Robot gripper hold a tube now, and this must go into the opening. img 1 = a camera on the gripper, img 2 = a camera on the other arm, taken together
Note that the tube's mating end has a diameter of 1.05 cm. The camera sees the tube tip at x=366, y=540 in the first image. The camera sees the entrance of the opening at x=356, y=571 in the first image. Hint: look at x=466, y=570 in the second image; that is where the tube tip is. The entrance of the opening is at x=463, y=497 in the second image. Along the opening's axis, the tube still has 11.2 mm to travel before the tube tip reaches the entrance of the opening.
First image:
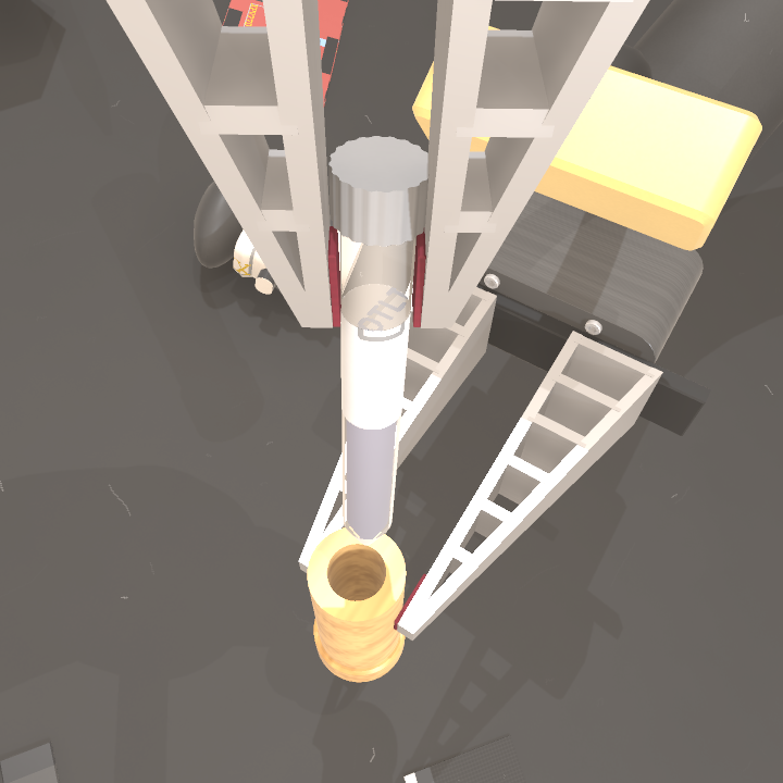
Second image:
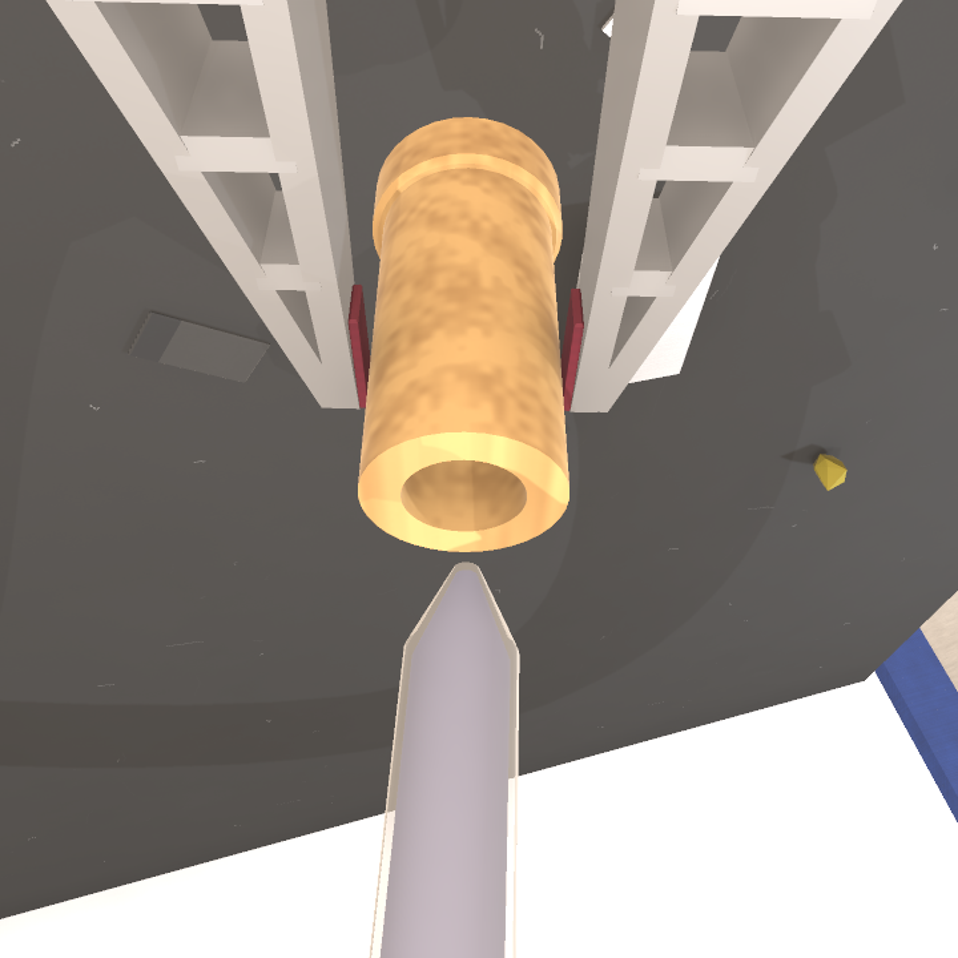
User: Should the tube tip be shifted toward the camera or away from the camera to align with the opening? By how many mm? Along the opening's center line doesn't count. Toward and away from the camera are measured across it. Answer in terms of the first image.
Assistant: 2.9 mm toward
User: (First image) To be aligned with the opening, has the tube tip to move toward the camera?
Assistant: yes
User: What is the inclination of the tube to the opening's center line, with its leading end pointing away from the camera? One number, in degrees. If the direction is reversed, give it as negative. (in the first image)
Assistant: -7
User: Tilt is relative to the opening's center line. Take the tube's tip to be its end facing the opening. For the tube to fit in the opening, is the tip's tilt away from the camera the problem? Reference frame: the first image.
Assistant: No
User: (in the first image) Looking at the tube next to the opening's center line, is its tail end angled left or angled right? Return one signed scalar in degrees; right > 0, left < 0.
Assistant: 2
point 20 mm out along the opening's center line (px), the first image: x=354, y=537
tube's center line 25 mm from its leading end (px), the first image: x=369, y=475
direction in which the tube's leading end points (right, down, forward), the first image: [-0.05, 0.66, 0.75]
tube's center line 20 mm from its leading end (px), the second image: x=454, y=765
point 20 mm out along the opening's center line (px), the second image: x=461, y=670
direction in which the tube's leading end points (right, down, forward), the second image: [0.04, -0.74, 0.67]
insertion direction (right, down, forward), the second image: [0.00, -0.81, 0.58]
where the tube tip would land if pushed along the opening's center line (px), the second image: x=467, y=477
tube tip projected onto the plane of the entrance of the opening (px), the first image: x=367, y=559
